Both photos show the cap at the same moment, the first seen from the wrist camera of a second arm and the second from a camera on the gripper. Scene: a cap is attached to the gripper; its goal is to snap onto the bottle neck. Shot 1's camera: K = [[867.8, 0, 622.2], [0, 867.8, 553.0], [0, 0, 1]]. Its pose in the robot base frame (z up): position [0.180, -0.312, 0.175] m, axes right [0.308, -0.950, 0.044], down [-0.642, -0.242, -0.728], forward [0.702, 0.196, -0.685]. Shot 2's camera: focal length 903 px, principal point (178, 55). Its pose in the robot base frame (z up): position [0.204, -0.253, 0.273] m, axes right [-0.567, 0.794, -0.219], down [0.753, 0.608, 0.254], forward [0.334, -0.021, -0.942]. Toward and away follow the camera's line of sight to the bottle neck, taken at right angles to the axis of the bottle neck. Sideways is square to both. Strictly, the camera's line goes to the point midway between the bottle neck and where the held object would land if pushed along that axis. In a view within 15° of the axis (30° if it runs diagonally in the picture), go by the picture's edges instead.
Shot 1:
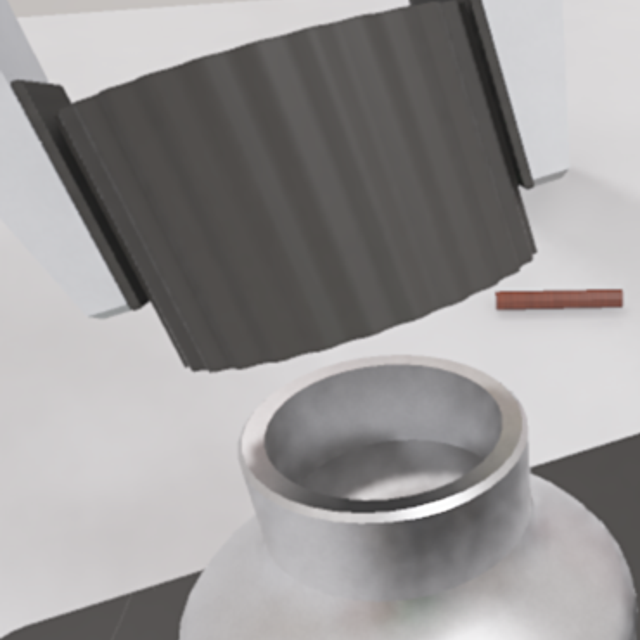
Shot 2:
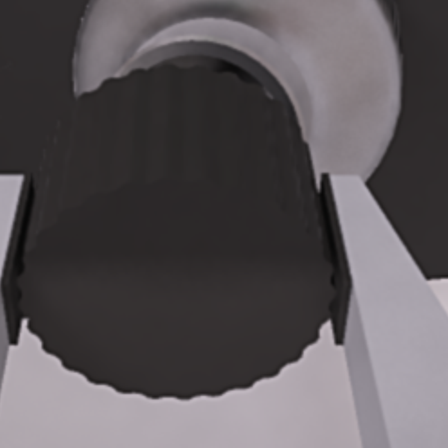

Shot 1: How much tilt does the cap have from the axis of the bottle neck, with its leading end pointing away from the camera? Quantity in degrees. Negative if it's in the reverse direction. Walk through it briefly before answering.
If it were straight, the cap would be seen about 63° from end-on
It's seen about 81° from end-on
Its tail end leans 81 - 63 = 18° farther from the camera, so its leading end points closer to the camera
Answer: -18

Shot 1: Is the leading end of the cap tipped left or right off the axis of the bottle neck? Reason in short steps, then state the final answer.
Leading end at (364, 301)
30 mm back along its center line: (273, 72)
If it were straight, that would be at (325, 72)
The difference has a component of 53.9 px left
At about 8.39 px/mm, that's 53.9 / 8.39 = 6.4 mm
Its tail end leans asin(6.4 / 30) = 12° that way, so its leading end points right
Answer: right
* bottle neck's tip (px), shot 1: (386, 425)
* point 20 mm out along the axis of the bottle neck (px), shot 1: (366, 311)
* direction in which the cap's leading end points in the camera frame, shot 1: [0.25, 0.84, 0.48]
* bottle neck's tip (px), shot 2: (199, 138)
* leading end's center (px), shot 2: (176, 176)
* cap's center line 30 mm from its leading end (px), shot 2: (176, 294)
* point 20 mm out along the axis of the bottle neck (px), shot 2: (178, 173)
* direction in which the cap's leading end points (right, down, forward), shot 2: [0.00, -0.54, 0.84]
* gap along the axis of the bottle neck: 21.7 mm
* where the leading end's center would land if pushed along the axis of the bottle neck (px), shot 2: (198, 138)
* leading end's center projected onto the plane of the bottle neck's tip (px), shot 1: (386, 425)

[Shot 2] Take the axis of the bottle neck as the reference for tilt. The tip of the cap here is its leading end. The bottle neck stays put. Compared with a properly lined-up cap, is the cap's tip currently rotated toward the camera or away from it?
The tip is rotated 10° toward the camera.
